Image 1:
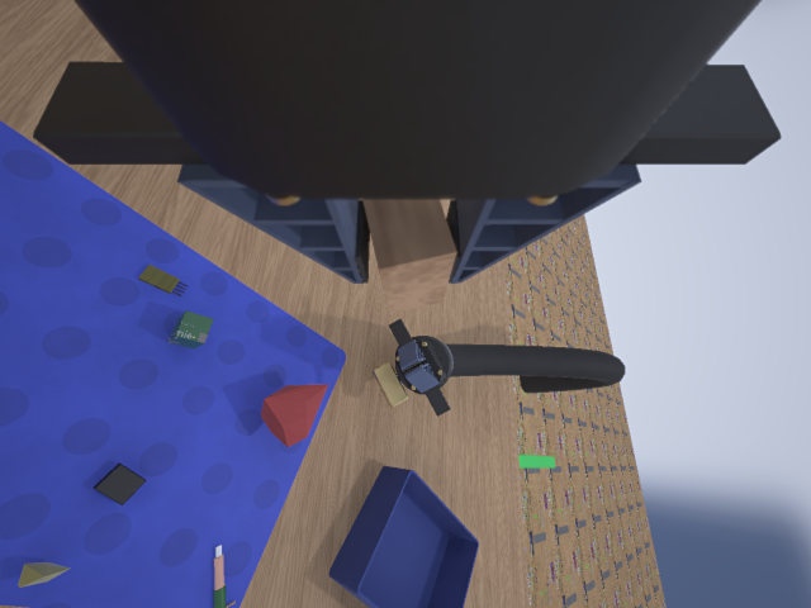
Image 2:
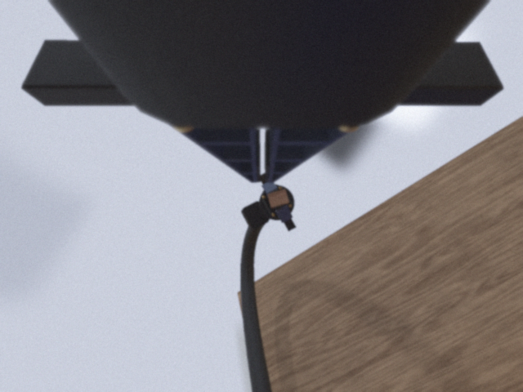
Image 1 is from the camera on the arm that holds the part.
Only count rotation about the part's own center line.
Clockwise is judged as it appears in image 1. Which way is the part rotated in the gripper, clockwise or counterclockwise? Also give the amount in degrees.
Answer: Counterclockwise, 12.8°
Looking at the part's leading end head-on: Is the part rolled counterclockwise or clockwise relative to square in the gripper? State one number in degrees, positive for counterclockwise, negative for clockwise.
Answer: -12.8
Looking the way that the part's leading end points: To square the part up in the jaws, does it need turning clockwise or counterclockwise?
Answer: Clockwise
